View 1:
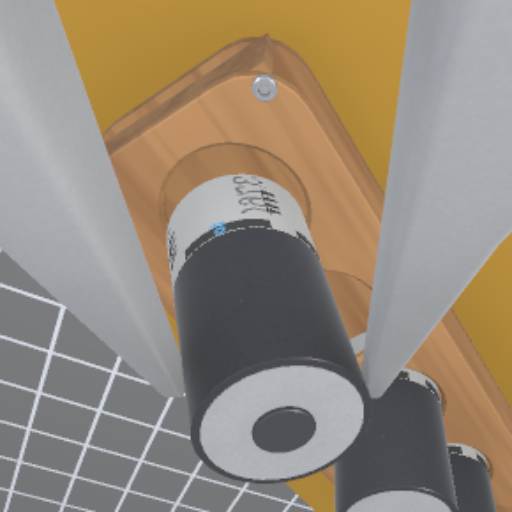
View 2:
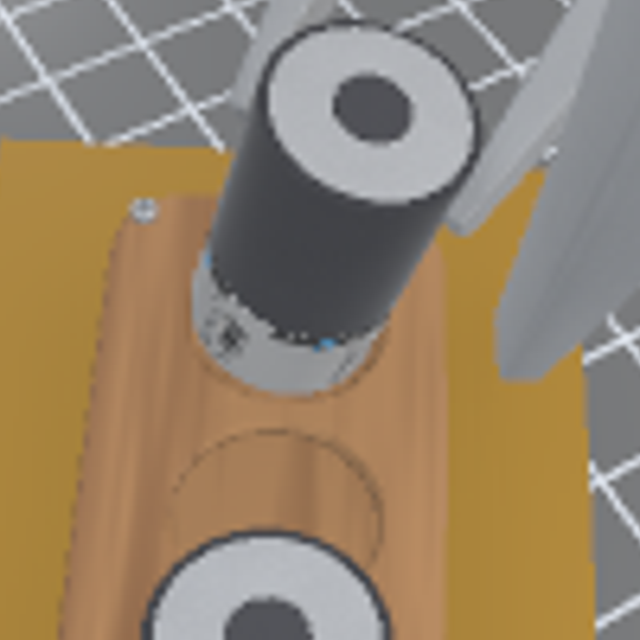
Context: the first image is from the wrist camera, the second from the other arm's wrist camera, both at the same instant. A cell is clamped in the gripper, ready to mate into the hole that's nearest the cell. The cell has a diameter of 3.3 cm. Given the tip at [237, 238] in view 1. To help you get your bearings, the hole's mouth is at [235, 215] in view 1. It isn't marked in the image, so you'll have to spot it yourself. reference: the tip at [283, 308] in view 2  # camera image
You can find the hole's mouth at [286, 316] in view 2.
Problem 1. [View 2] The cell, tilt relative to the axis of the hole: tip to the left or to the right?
Left
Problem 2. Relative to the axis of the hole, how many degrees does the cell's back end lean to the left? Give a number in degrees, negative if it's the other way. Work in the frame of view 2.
-10
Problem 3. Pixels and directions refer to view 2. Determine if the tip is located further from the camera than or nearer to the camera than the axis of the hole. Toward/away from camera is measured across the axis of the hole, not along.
Nearer
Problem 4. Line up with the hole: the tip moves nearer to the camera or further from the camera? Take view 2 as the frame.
Further
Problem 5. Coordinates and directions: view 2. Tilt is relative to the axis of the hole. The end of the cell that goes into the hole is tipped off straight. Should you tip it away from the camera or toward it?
toward
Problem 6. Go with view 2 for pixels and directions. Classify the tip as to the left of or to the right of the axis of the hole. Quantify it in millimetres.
Left, 1 mm
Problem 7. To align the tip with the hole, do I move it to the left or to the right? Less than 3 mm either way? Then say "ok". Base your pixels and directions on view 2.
ok
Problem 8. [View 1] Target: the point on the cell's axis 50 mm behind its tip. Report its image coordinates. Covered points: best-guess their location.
[273, 384]
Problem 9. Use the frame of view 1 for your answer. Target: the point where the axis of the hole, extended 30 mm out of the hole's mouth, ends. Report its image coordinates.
[224, 292]
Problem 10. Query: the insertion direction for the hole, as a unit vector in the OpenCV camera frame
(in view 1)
[0.01, -0.73, 0.69]
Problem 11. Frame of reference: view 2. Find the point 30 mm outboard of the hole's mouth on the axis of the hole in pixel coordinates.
[293, 211]
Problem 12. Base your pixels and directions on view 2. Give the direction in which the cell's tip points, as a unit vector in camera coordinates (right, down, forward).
[-0.14, 0.41, 0.90]
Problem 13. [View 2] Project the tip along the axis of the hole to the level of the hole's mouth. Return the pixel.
[282, 327]
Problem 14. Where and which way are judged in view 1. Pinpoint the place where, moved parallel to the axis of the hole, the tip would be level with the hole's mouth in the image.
[238, 224]
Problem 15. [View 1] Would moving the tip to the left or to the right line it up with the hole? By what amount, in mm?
Left, 1 mm
